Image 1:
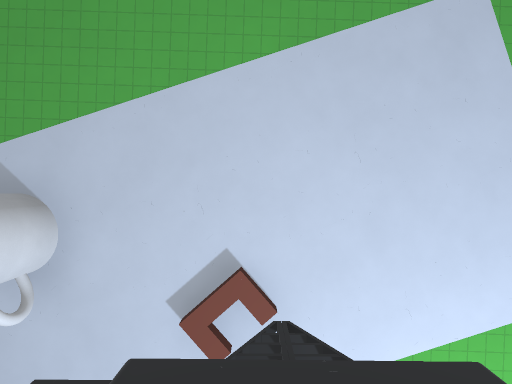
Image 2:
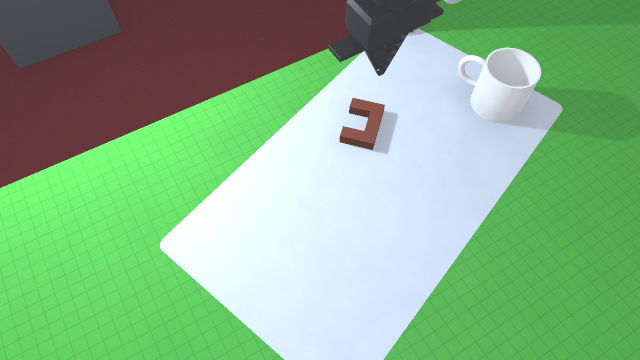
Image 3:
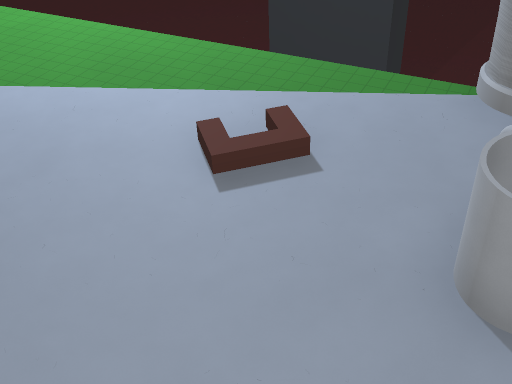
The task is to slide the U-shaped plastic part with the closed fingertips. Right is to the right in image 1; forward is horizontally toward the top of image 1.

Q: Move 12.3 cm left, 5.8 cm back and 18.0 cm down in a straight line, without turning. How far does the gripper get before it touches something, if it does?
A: All the way
